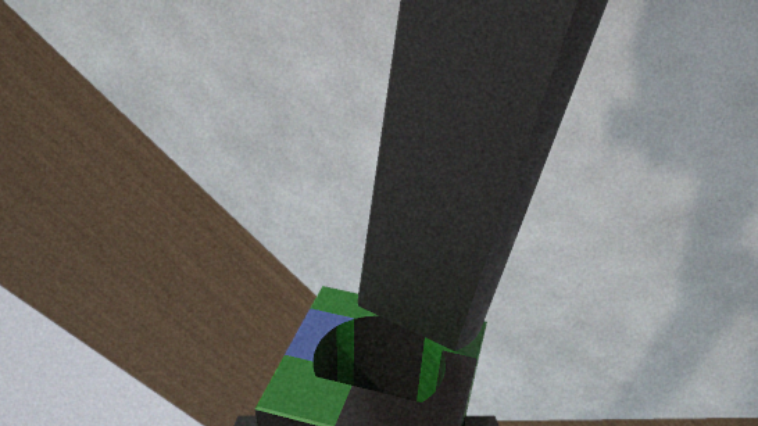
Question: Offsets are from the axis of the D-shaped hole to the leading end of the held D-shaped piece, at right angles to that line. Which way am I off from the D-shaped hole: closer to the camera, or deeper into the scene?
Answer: Deeper into the scene.

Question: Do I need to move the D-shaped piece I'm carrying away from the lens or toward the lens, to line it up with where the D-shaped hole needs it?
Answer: I need to move it toward the lens.

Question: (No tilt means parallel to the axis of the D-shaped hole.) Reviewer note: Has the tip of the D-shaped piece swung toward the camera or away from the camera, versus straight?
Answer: The tip has swung 4° away from the camera.

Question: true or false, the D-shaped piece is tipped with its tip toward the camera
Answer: false

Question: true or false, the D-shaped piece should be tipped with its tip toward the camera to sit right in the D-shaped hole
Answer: true

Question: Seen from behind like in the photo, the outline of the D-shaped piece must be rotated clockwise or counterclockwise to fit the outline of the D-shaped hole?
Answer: counterclockwise

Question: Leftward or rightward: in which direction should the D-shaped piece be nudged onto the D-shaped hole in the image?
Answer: Leftward

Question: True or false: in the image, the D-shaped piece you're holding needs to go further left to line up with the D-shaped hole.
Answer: True

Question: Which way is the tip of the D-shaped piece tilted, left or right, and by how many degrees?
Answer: Left, 6 degrees
